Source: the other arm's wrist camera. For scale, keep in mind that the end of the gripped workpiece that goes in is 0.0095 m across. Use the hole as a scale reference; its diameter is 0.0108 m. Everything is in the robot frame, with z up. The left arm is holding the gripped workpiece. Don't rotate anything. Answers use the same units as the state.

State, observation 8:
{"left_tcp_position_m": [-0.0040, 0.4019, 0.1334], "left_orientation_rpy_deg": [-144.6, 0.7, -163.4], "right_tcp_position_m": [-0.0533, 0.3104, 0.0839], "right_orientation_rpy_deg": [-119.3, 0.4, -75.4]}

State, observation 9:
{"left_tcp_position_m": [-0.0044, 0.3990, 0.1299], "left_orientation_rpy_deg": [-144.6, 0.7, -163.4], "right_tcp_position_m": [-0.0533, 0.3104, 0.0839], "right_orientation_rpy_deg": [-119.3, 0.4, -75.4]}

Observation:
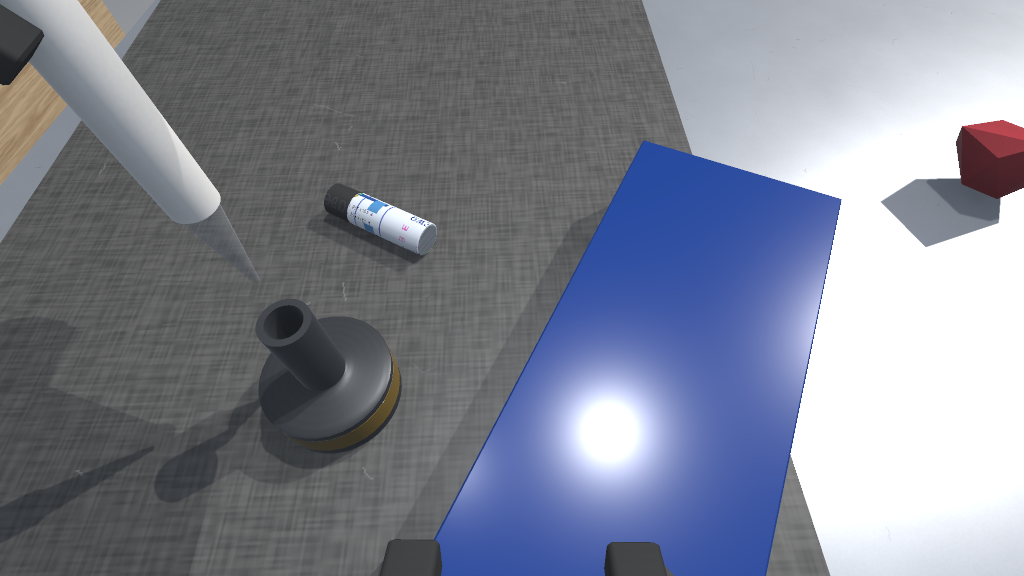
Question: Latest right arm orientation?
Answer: [-119.3, 0.4, -75.4]
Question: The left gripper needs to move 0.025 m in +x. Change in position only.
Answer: [0.0250, 0.0000, 0.0000]
